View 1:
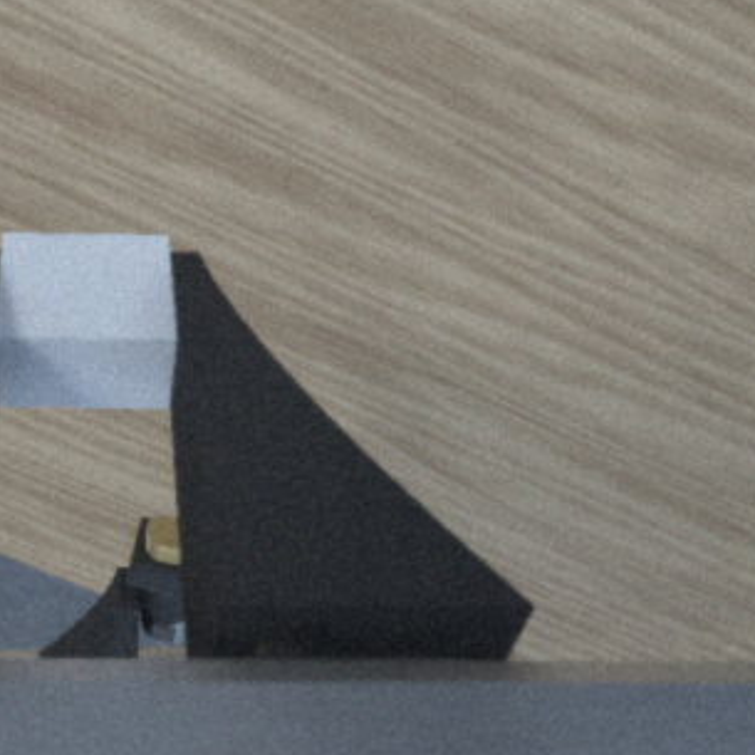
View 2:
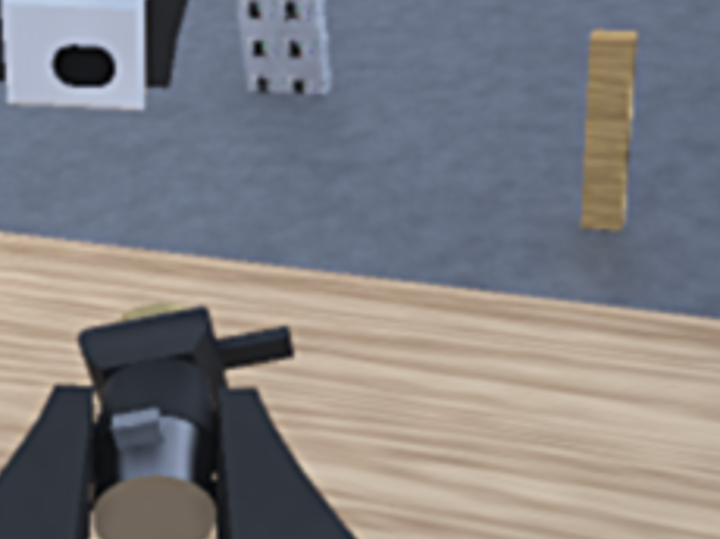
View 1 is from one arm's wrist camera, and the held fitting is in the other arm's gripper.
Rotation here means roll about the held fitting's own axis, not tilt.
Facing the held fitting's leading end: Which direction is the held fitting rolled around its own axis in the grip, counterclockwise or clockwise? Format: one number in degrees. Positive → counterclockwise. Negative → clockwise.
-14
